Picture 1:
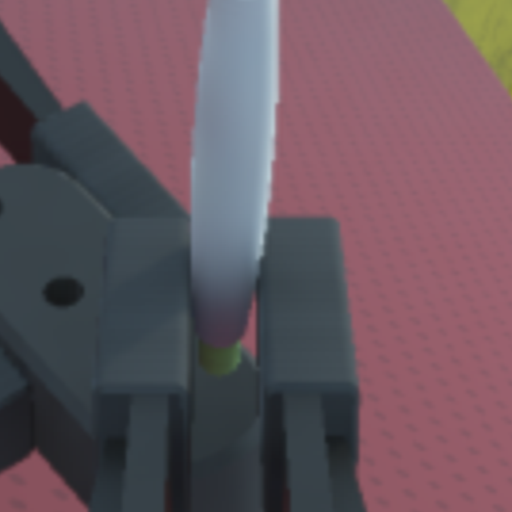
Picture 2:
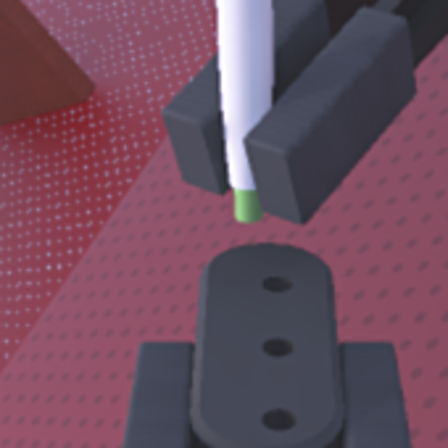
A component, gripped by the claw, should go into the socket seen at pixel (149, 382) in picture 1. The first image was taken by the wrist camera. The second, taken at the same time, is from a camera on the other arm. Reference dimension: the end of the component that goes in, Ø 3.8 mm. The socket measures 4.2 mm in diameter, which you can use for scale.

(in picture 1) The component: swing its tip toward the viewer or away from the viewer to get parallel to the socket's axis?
toward
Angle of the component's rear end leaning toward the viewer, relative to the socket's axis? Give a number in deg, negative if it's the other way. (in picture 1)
2
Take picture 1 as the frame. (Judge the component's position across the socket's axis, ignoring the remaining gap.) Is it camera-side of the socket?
Yes.
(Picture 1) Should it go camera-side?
No.
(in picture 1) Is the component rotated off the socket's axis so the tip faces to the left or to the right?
left
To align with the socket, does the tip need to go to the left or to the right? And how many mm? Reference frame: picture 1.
left, 6.8 mm
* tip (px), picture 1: (218, 360)
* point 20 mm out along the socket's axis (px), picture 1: (142, 246)
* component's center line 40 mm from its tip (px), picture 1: (238, 60)
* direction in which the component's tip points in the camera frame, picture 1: [-0.06, 0.64, 0.77]
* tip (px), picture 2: (249, 216)
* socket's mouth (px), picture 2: (277, 284)
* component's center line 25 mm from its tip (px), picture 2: (245, 39)
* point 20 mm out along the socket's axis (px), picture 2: (278, 151)
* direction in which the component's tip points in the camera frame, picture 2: [0.01, 0.83, 0.56]
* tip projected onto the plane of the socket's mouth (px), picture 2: (250, 259)
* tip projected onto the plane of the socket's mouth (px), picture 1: (218, 404)
